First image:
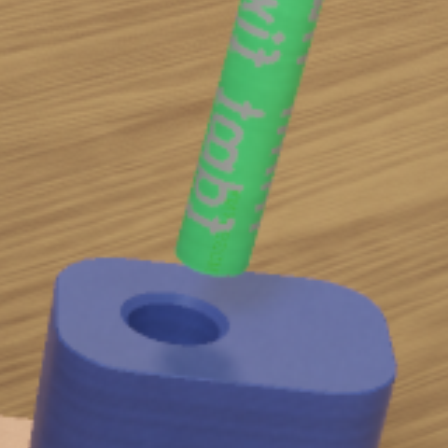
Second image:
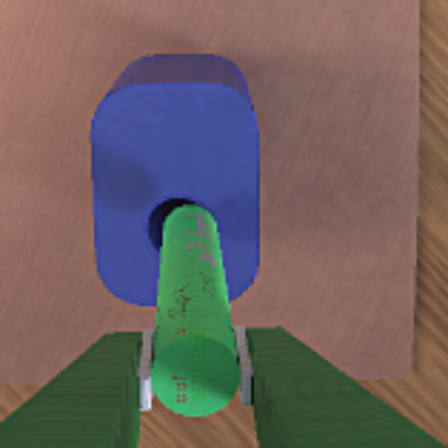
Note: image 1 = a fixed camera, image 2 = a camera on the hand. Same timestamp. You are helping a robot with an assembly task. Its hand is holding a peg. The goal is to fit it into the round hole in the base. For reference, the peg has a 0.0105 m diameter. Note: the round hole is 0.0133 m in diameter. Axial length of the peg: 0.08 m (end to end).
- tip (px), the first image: [211, 257]
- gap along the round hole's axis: 12 mm
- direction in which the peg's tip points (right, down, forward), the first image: [-0.13, 0.80, 0.58]
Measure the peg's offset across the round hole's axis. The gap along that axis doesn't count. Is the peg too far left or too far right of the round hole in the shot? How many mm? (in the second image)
Right, 2 mm
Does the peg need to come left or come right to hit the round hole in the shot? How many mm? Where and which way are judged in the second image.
Left, 2 mm
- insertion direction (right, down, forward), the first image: [-0.07, 0.83, 0.56]
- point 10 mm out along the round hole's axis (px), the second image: [177, 244]
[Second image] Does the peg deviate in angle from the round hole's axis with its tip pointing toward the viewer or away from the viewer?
away
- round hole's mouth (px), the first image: [174, 318]
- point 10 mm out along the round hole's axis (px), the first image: [186, 256]
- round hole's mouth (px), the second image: [178, 230]
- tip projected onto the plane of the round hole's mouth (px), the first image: [197, 329]
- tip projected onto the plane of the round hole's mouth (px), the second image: [191, 215]
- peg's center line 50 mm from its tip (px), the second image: [192, 304]
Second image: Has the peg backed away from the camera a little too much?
No
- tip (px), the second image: [190, 231]
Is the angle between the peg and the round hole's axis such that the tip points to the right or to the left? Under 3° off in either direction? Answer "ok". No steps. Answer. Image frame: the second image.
ok
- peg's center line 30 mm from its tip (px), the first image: [264, 62]
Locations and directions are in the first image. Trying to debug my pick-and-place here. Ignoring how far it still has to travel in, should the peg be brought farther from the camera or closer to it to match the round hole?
Farther
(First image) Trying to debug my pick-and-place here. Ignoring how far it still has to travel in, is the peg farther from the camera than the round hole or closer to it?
Closer
